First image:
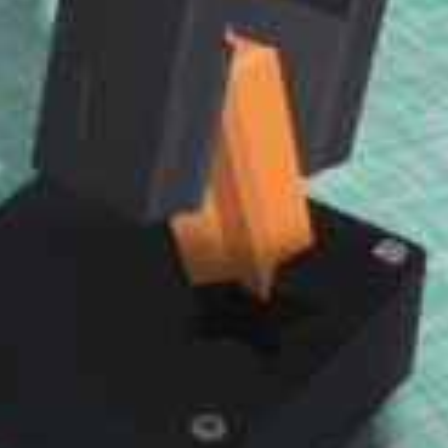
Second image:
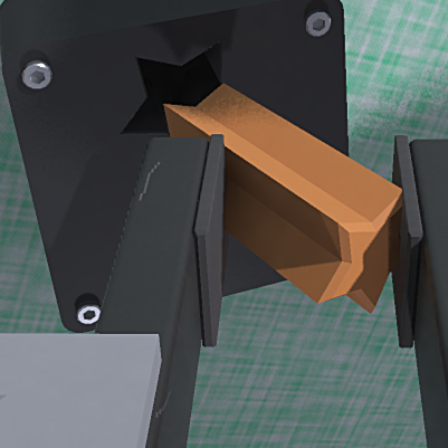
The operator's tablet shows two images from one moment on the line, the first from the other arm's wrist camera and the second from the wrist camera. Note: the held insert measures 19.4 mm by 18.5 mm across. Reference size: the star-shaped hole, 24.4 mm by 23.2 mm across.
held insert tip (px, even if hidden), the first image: x=246, y=251
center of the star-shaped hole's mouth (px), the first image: x=247, y=308
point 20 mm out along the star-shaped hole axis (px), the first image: x=253, y=204
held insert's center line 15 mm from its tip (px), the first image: x=232, y=194
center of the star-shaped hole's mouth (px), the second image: x=185, y=100
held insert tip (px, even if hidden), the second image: x=194, y=133
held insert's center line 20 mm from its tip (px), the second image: x=262, y=180
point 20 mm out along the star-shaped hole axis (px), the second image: x=209, y=156
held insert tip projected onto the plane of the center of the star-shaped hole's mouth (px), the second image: x=183, y=106
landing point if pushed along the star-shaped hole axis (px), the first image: x=243, y=303
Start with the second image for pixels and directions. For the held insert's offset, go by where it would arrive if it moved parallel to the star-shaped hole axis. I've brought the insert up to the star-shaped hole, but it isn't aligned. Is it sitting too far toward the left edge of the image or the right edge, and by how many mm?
The left edge, 0.8 mm
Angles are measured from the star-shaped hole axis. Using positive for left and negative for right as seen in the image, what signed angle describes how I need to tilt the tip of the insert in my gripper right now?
-20°
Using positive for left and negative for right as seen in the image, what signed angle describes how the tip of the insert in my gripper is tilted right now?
20°
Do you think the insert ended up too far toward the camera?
No
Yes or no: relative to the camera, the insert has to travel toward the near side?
Yes
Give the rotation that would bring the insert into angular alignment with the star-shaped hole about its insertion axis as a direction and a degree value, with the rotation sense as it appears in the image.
anticlockwise 3 deg
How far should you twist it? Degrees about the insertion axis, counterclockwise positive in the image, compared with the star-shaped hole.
+3
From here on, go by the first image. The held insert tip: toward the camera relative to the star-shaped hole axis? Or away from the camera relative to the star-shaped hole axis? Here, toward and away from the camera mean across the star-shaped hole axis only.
away
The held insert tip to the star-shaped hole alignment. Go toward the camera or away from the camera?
toward
